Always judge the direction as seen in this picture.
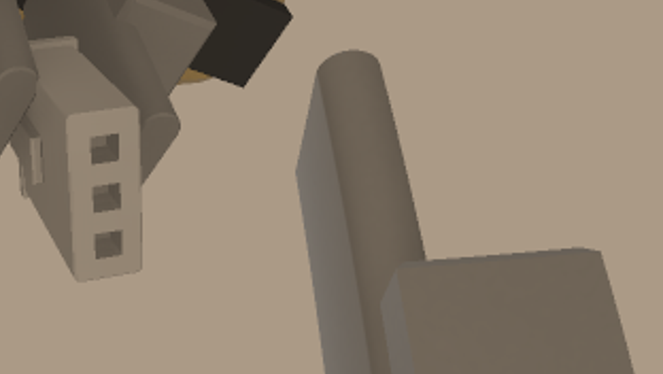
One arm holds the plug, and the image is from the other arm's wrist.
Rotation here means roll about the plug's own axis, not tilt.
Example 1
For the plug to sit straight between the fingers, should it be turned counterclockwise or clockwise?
Clockwise
